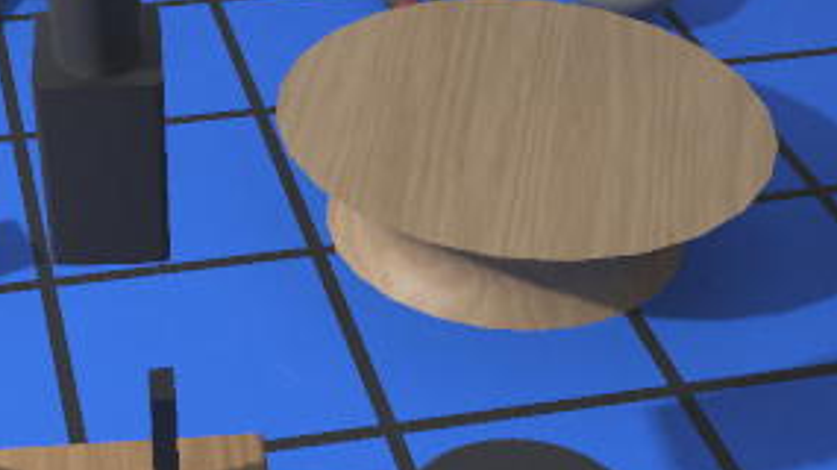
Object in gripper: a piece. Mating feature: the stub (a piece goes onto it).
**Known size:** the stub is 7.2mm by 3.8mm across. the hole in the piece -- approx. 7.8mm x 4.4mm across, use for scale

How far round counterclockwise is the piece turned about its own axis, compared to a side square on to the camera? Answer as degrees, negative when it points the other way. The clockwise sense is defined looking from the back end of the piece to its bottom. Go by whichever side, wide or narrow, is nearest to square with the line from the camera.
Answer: -2
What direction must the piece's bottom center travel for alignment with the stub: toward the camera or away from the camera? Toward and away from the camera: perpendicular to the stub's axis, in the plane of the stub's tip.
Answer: away
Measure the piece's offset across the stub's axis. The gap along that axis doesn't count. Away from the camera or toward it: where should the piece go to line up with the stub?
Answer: Away from it
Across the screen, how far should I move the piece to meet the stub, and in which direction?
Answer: 5.6 mm to the right
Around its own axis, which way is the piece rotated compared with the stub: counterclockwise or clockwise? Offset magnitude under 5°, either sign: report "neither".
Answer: neither
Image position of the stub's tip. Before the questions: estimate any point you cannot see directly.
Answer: (161, 383)
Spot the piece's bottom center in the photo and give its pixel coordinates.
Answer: (111, 224)
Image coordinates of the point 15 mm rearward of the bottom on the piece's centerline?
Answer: (102, 114)
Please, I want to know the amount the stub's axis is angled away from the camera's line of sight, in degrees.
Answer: 50
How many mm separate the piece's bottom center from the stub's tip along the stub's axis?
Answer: 28.9 mm
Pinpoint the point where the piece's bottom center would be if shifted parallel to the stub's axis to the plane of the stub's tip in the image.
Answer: (124, 399)
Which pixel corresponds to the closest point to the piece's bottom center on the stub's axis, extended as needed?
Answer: (153, 208)
